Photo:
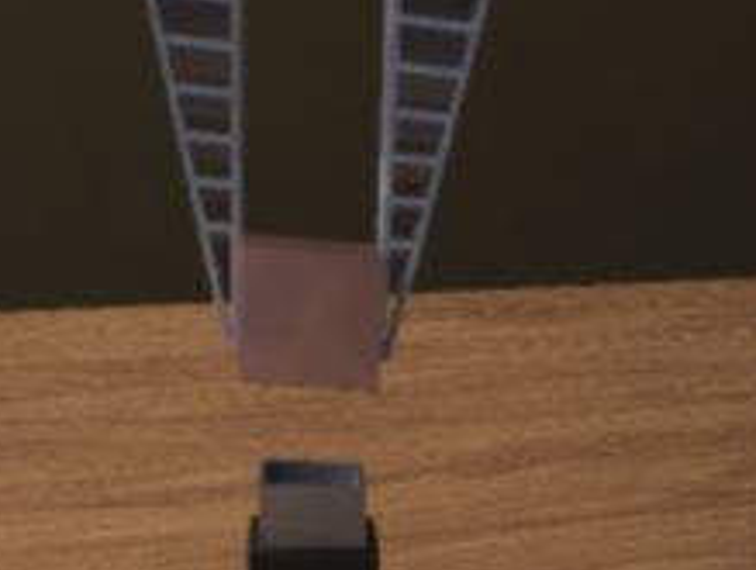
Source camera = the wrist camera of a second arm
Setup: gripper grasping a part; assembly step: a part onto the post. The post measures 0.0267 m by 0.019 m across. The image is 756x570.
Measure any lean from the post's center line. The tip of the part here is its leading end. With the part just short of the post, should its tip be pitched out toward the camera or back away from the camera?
Back away from the camera
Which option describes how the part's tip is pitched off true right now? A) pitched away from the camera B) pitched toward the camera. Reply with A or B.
B
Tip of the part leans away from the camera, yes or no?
No
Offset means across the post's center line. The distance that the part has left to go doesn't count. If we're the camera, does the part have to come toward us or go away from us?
away from us
